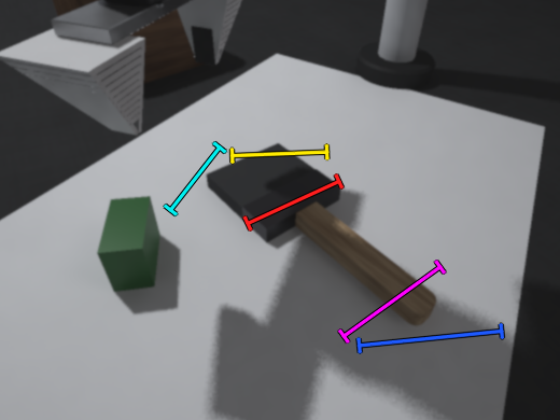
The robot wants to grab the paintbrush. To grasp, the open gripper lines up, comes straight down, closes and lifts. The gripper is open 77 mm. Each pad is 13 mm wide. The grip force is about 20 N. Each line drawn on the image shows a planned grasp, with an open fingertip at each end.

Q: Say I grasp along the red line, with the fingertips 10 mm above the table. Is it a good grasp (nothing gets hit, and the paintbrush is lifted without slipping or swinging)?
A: Yes
